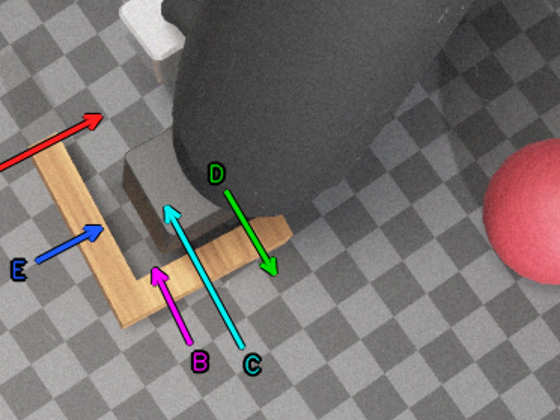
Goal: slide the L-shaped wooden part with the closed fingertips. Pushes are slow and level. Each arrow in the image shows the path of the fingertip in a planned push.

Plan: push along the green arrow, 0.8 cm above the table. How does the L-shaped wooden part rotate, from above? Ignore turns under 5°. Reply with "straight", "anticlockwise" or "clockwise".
clockwise
